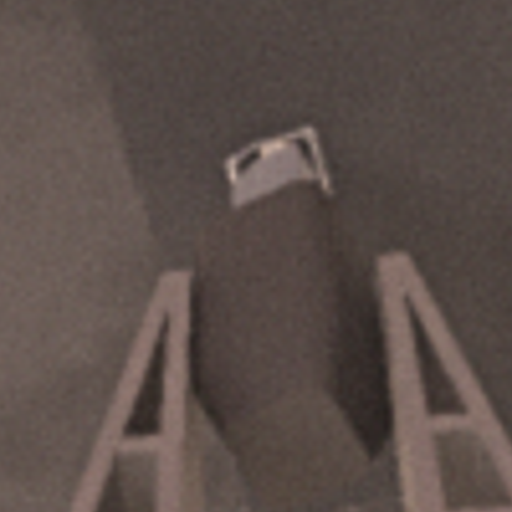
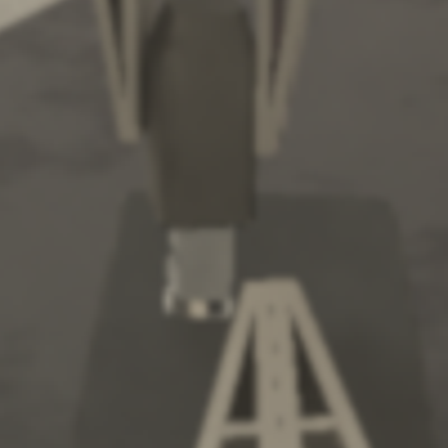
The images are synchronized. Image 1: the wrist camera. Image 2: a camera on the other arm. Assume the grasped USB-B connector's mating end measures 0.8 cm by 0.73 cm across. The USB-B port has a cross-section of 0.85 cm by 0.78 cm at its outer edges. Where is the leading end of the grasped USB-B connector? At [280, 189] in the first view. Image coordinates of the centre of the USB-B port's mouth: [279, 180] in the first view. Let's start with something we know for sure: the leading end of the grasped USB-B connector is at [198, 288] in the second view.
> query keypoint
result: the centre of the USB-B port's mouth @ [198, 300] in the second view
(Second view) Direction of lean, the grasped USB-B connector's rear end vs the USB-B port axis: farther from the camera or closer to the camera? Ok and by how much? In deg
0°
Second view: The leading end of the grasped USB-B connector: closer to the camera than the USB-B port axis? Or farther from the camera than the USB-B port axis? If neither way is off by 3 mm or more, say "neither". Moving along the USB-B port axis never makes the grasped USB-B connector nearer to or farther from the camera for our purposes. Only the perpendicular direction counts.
neither
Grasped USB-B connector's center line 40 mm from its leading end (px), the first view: [297, 444]
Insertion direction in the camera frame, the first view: [0.03, -0.46, 0.89]
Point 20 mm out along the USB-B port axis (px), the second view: [200, 167]
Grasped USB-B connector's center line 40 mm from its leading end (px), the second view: [204, 8]
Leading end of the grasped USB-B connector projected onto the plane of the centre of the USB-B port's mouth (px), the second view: [198, 300]
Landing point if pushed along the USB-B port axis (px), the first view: [279, 180]
